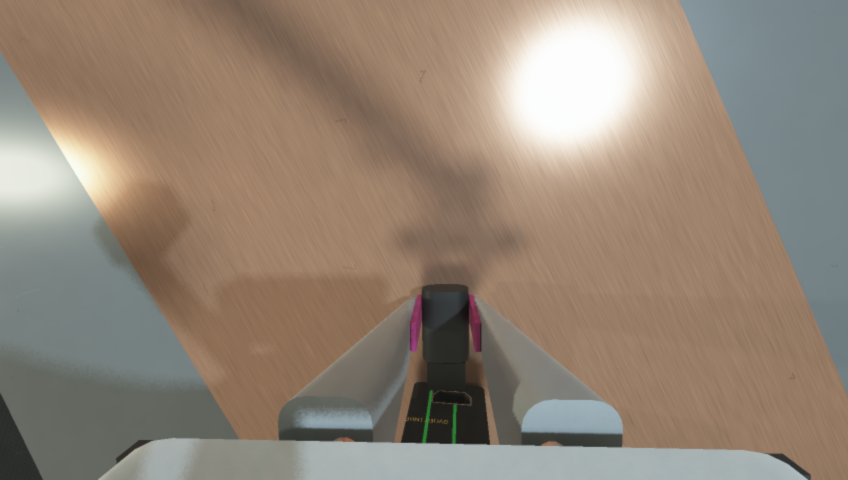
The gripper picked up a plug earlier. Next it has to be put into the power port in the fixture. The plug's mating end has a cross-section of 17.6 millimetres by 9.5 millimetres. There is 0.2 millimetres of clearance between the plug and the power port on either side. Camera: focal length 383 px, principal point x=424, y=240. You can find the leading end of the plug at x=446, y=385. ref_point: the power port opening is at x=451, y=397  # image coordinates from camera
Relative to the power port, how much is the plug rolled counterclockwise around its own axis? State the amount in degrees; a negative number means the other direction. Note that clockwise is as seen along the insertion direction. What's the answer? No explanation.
+3
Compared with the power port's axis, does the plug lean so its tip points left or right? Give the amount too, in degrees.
right, 3°
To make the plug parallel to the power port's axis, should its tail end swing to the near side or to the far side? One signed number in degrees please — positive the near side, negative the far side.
0
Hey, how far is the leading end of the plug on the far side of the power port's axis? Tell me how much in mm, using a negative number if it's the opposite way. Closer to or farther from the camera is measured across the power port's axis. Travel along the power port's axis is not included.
-5
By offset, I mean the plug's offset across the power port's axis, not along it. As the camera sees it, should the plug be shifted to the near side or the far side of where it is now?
the far side
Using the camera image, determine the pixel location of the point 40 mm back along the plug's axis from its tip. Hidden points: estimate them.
x=445, y=304
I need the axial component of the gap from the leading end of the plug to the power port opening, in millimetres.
9 mm
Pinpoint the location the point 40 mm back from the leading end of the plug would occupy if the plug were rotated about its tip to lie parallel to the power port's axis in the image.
x=449, y=304
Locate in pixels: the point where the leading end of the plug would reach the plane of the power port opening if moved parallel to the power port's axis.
x=445, y=403
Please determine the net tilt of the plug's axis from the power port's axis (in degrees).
3°
